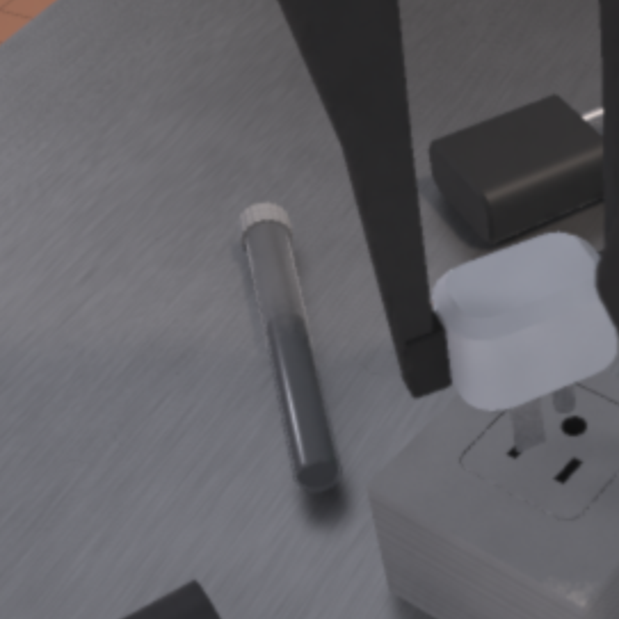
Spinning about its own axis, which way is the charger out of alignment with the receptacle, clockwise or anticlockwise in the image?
It's out clockwise.
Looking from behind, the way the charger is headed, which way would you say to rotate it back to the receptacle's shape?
Counterclockwise.
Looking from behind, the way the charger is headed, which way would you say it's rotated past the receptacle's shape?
Clockwise.
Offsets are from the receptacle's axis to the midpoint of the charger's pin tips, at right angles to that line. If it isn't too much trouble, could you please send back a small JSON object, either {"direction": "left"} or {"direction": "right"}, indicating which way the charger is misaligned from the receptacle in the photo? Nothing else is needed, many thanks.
{"direction": "left"}
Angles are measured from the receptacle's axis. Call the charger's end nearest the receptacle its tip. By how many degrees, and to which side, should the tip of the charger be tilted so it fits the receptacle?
2° to the left
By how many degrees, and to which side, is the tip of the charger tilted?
2° to the right
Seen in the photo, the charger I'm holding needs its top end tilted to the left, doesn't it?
No
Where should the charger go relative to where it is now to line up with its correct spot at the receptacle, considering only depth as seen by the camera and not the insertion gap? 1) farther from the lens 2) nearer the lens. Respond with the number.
1
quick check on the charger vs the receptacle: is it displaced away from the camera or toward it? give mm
toward the camera, 1.0 mm
